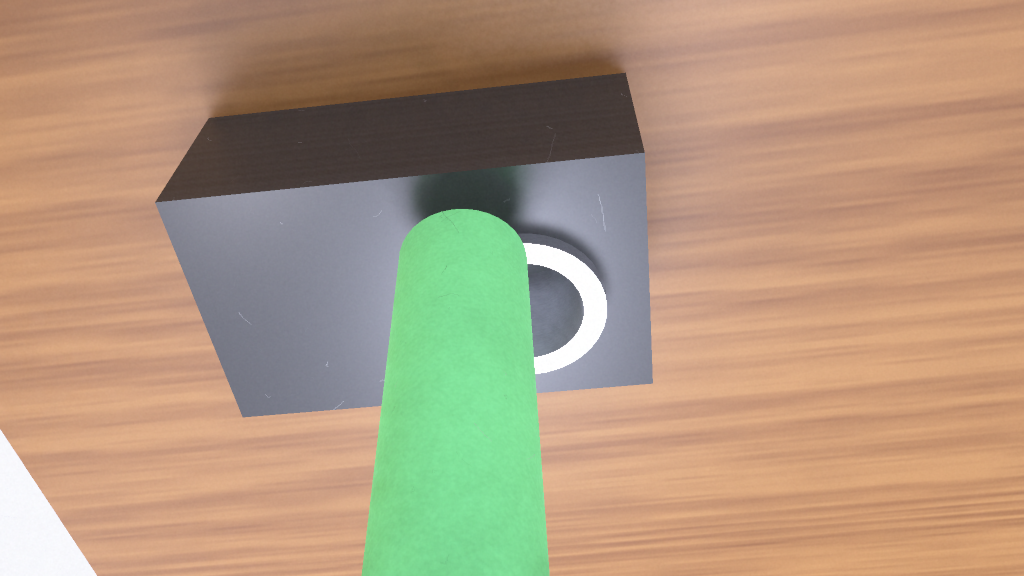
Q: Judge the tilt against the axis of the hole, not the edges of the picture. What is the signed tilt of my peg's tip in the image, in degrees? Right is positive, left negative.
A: -2°
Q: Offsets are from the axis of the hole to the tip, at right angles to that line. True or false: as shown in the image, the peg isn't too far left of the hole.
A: False
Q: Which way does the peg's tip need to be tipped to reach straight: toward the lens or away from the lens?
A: Away from the lens, by 2°.
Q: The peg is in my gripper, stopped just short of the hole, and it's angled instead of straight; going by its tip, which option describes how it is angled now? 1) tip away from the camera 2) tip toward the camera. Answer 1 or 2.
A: 2
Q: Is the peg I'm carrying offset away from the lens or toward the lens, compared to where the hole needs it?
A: It's offset toward the lens.
